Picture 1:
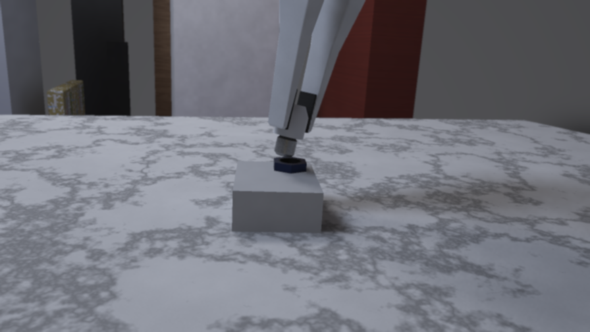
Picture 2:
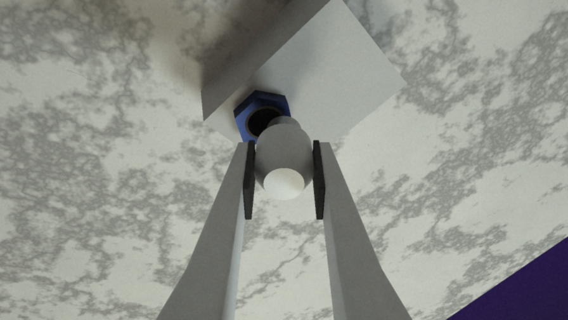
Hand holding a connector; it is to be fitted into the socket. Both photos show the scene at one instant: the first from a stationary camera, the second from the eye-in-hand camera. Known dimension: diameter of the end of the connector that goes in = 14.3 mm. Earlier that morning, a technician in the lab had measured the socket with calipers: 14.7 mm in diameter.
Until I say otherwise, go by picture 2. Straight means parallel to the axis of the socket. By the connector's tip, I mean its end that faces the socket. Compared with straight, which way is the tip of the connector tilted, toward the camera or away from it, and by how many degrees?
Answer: Away from the camera, 7°

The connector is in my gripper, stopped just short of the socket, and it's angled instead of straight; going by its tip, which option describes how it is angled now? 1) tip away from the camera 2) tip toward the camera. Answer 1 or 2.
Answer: 1

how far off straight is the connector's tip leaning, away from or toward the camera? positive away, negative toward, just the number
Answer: +7°

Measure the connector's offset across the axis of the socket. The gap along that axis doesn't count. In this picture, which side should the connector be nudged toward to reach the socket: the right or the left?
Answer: It should be nudged toward the left.

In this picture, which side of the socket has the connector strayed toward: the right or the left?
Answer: It has strayed toward the right.

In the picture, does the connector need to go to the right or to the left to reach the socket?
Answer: It needs to go to the left.

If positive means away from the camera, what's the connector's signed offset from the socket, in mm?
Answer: +2.3 mm

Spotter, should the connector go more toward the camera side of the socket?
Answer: Yes

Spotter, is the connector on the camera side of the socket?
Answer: No

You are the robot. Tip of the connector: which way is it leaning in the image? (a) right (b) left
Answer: a
